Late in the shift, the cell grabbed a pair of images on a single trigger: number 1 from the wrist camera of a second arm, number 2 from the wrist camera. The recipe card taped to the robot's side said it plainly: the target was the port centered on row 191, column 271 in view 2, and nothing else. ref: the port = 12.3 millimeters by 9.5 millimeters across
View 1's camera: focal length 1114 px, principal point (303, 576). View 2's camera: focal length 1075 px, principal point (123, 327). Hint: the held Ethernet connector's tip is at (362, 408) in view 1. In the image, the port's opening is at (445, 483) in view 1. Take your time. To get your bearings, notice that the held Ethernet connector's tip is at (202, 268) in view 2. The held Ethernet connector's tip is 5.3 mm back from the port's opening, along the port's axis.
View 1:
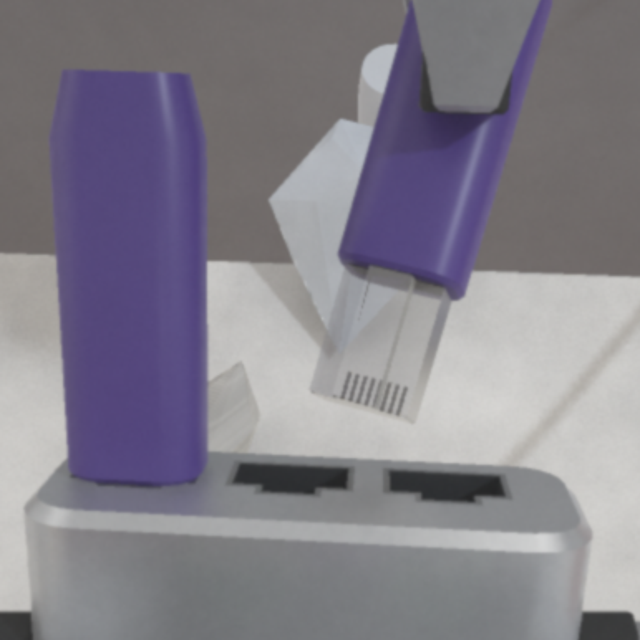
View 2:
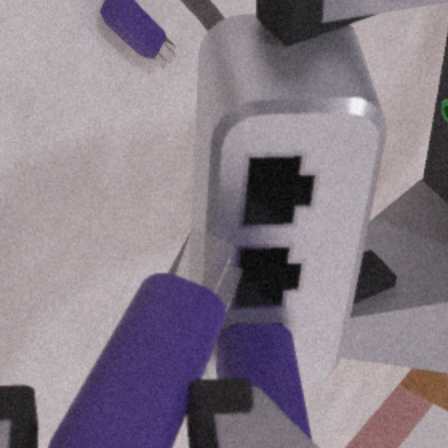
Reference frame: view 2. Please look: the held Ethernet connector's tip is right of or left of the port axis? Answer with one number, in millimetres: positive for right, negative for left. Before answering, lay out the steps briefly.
Tip at (202, 268), port at (271, 191)
Gap along the axis ≈ 5.3 mm
Pushed straight in, it lands at (199, 243)
Its miss has a component of 79.3 px left
Scale that way ≈ 7.01 px/mm
Offset = 79.3 / 7.01 = 11.3 mm
Final answer: -11.3
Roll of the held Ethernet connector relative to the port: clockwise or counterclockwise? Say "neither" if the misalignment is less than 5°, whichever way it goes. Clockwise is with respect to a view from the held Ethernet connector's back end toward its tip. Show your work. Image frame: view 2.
Across its tip, its midline runs from (174, 257) to (230, 280)
Matched to the port, that would run from (172, 263) to (232, 273)
So it's rolled about 14° clockwise
Final answer: clockwise
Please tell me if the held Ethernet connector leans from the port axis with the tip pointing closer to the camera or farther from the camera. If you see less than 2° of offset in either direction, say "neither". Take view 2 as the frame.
farther
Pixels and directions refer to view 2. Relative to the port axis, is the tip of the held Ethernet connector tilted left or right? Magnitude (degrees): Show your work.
Tip at (202, 268)
30 mm back along its center line: (143, 386)
If it were straight, that would be at (221, 435)
The difference has a component of 67.1 px left
At about 8.14 px/mm, that's 67.1 / 8.14 = 8.2 mm
Its back end leans asin(8.2 / 30) = 16° that way, so its tip points right
Final answer: 16° right
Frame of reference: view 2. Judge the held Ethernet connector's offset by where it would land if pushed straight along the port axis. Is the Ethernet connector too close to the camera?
No.
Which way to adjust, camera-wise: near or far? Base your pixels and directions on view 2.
Near.
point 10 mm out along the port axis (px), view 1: (453, 393)
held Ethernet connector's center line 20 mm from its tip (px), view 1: (412, 237)
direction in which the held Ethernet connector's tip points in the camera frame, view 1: [-0.28, 0.96, 0.09]
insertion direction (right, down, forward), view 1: [-0.03, 0.91, 0.40]
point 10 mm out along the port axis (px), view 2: (281, 239)
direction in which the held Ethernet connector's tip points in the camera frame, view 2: [0.30, -0.52, 0.80]
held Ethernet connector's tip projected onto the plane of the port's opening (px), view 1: (360, 452)
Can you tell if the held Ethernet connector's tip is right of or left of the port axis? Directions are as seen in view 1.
left
